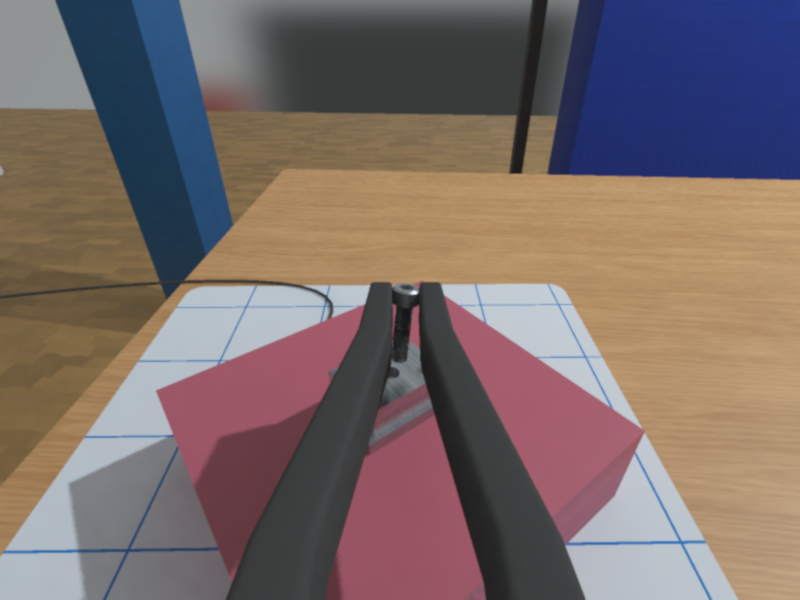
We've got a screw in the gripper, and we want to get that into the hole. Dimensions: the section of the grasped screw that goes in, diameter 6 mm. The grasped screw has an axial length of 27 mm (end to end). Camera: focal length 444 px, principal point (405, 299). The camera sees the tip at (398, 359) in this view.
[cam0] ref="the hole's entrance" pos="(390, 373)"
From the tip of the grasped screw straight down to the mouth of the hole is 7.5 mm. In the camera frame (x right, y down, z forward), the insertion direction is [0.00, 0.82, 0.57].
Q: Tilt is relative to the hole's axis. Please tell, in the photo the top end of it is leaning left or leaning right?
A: right
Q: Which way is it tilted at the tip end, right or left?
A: left
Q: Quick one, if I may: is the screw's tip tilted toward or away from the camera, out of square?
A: Toward
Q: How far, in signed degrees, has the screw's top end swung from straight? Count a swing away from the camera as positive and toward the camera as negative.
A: +13°
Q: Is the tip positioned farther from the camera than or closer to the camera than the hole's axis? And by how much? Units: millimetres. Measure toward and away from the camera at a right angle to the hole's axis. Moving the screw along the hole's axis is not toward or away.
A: Closer, 1.0 mm
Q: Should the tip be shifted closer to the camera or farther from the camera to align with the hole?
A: Farther
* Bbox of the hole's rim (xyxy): [381, 366, 399, 379]
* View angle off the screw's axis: 61°
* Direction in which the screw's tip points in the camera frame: [-0.10, 0.93, 0.37]
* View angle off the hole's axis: 46°
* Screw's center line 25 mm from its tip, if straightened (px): (398, 300)
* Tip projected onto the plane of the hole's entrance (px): (399, 374)
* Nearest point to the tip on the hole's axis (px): (390, 357)
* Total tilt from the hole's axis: 14°
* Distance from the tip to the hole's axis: 3.1 mm
